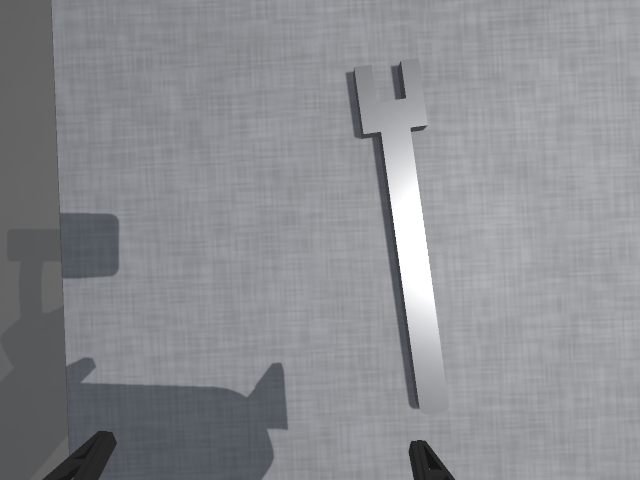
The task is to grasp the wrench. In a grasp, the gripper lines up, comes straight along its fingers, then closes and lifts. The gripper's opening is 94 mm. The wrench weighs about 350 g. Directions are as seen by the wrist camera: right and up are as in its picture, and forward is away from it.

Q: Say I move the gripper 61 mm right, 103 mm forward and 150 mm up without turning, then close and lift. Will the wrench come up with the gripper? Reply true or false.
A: false

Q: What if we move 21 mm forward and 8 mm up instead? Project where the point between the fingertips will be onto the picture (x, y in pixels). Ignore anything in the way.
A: (271, 387)

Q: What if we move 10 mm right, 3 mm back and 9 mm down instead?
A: (291, 474)

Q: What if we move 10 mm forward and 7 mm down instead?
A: (266, 446)

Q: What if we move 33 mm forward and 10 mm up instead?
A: (274, 372)

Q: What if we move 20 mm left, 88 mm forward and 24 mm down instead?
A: (251, 396)

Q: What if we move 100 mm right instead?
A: (575, 441)

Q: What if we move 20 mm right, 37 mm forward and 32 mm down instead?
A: (323, 470)
